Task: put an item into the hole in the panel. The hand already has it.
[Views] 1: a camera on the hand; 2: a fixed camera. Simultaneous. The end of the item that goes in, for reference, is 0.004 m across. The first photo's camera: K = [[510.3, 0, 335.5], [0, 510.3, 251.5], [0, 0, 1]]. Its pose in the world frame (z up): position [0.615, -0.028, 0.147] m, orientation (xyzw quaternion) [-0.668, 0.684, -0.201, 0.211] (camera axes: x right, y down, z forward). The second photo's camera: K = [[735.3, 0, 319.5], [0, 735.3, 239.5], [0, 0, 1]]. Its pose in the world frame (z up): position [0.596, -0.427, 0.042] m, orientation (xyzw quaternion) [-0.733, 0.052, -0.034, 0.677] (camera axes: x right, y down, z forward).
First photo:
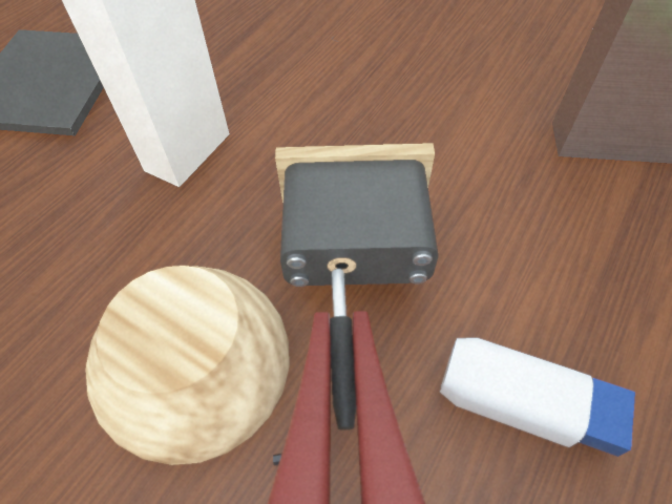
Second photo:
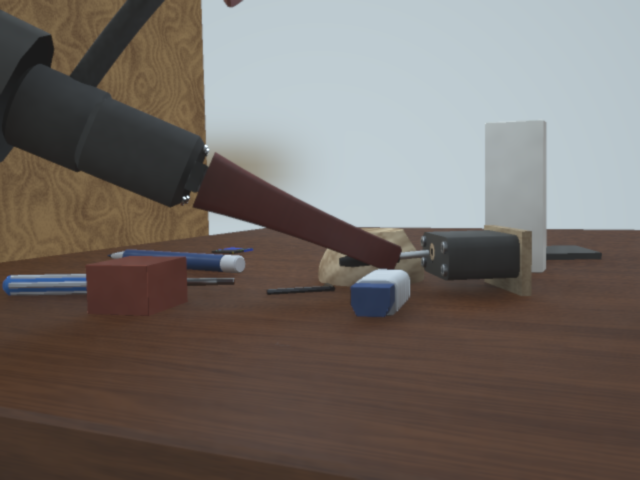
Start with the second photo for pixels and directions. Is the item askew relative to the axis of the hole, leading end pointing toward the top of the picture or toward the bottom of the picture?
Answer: Up
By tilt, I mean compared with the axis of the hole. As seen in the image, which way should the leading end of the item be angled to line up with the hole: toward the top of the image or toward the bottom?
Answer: bottom
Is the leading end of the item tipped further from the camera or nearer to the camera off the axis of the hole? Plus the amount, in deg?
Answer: Further, 1.1°
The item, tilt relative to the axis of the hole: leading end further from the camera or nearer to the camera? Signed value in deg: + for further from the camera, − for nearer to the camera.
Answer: 1.1
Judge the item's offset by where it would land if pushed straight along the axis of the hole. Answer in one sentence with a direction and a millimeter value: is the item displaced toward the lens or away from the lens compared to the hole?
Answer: It is displaced 1.5 mm away from the lens.
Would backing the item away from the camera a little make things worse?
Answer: Yes
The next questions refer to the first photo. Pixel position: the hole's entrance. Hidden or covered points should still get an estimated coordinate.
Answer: [341, 265]
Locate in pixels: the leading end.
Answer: [337, 270]
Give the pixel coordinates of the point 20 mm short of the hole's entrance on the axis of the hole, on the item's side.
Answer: [343, 319]
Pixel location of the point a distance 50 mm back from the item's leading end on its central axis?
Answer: [345, 423]
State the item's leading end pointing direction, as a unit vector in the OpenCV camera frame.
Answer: [-0.04, -0.86, 0.51]
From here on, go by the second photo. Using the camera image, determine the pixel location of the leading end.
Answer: [429, 253]
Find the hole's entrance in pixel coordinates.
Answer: [432, 251]
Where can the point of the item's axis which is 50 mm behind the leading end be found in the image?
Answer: [341, 261]
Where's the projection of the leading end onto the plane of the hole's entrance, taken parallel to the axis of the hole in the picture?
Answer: [431, 253]
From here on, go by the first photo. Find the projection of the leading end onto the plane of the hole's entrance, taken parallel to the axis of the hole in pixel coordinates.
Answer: [337, 267]
